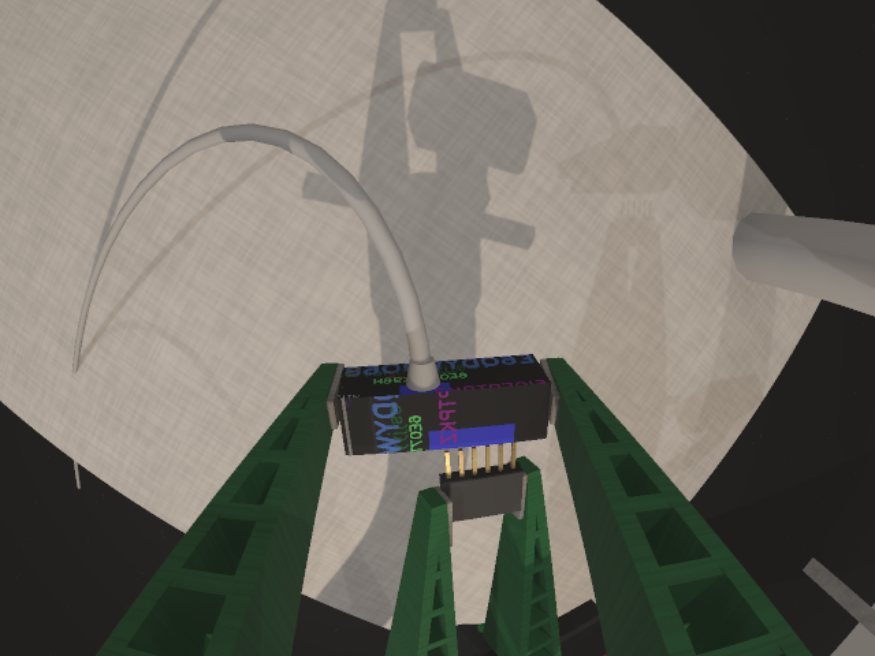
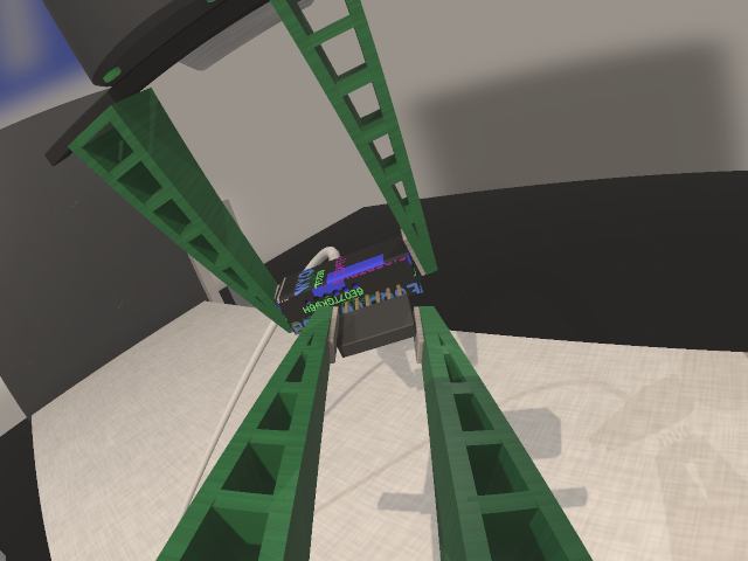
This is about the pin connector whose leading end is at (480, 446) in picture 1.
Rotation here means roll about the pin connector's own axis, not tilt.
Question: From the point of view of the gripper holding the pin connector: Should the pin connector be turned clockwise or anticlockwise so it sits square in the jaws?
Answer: Clockwise
